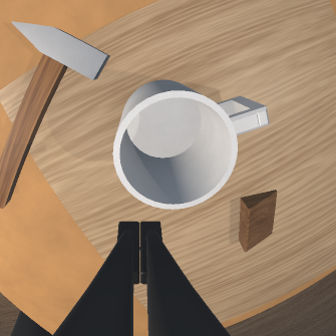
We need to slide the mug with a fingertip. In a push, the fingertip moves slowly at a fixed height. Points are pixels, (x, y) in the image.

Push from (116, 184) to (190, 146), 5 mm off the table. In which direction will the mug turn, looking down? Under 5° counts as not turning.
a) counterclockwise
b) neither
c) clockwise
a
